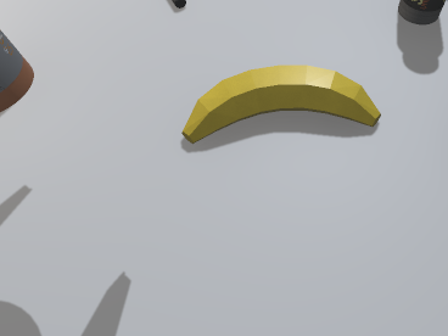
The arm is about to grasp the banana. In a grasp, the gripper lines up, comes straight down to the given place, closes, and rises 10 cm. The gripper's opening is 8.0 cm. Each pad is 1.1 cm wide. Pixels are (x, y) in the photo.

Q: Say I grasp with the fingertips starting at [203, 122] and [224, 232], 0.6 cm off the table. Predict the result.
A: A finger hits the banana on the way in.
